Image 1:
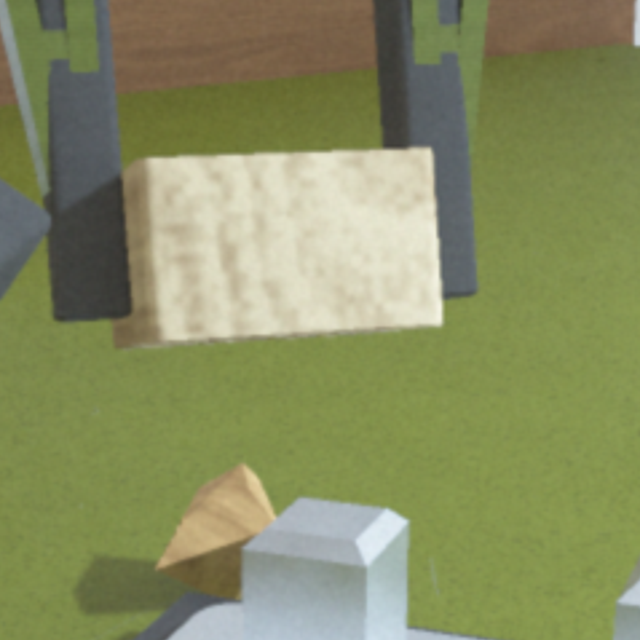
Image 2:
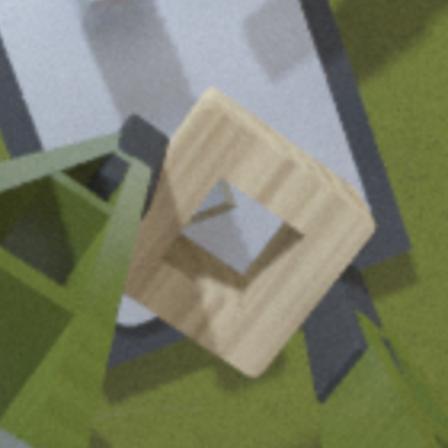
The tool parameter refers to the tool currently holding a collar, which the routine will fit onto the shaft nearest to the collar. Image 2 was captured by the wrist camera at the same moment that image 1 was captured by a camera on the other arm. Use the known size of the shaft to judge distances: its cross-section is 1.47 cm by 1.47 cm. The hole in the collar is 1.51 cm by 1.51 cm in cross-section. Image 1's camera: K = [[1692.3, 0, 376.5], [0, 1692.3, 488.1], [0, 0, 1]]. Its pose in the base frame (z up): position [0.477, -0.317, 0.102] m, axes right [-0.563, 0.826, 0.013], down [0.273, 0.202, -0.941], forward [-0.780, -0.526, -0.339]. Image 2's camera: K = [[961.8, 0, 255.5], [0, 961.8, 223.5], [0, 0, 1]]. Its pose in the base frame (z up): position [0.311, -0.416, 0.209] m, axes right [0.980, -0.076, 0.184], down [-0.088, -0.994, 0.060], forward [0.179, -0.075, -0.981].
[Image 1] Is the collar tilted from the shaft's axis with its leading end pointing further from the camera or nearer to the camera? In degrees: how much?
nearer, 15 degrees

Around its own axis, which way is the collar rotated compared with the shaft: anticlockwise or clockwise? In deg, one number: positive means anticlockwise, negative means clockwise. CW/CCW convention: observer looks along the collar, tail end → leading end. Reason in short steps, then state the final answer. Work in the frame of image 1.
Across its leading end, its midline runs from [130, 347] to [403, 329]
Matched to the shaft, that would run from [144, 347] to [402, 329]
So it's rolled about 35° anticlockwise
Answer: 35

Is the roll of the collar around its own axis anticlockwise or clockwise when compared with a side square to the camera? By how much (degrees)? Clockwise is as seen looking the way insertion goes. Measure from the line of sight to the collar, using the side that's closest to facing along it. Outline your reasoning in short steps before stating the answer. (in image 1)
Across its leading end, its midline runs from [130, 347] to [403, 329]
Square to the camera, that would run from [129, 348] to [408, 329]
So it's rolled about 13° anticlockwise
Answer: anticlockwise, 13 degrees

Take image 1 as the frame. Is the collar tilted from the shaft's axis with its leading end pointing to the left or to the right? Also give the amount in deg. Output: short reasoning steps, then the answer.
Leading end at [269, 338]
10 mm back along its center line: [263, 245]
If it were straight, that would be at [269, 247]
The difference has a component of 6.4 px to the left
At about 9.33 px/mm, that's 6.4 / 9.33 = 0.7 mm
Its tail end leans asin(0.7 / 10) = 4° that way, so its leading end points to the right
Answer: right, 4 degrees

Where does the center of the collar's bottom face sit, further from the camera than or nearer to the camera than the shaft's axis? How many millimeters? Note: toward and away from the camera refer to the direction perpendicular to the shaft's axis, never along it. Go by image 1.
nearer, 0.6 mm
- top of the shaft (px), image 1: [327, 518]
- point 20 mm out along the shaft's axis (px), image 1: [327, 347]
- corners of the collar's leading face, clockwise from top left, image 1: [112, 350], [151, 344], [446, 325], [366, 333]
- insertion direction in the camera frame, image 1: [-0.01, 0.94, 0.34]
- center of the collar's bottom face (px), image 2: [232, 213]
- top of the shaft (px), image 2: [189, 184]
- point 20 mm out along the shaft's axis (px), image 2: [203, 187]
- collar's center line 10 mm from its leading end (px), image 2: [232, 231]
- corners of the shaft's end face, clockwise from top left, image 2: [151, 167], [206, 147], [225, 201], [171, 222]
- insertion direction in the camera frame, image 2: [-0.18, -0.06, 0.98]
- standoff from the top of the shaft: 21.2 mm
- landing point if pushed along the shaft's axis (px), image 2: [214, 207]
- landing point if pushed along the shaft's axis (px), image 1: [271, 520]

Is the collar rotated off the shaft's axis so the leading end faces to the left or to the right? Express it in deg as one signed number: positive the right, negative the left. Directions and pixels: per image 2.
9

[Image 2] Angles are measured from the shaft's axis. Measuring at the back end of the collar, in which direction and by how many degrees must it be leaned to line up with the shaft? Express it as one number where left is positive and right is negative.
-9°
